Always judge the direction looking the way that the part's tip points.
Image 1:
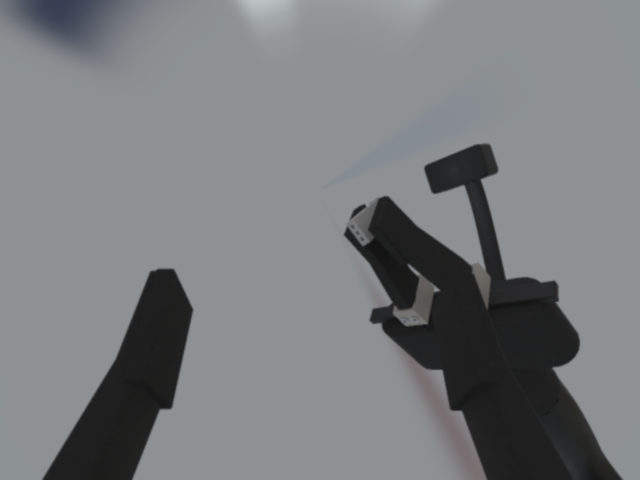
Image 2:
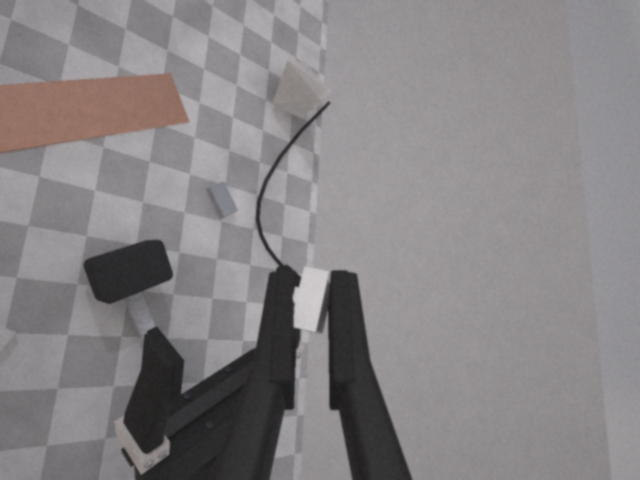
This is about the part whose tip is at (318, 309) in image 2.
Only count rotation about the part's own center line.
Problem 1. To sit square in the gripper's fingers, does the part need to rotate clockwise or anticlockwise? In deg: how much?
Anticlockwise, 12°
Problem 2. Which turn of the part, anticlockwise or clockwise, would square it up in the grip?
Anticlockwise
